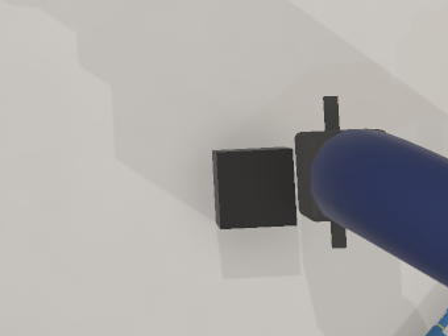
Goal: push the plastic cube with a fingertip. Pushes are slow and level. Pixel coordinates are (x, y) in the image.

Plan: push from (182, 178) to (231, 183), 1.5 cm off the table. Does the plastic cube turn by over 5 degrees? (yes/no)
no

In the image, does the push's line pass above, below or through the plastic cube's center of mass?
Through it

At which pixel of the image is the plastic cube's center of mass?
(253, 186)
